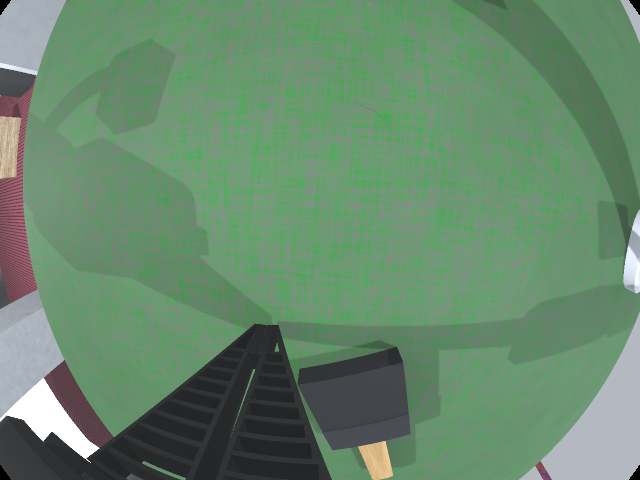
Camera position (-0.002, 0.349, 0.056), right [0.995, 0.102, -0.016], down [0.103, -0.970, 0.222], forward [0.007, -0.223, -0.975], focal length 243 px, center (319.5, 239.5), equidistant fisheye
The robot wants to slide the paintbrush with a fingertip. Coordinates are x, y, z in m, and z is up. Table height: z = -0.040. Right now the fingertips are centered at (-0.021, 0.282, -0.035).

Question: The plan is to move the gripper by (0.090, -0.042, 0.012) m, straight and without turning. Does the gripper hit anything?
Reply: Yes

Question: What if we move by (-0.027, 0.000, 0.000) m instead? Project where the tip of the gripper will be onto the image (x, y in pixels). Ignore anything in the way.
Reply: (213, 323)

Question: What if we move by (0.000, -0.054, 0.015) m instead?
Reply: (264, 424)

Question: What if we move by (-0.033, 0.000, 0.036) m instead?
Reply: (164, 367)
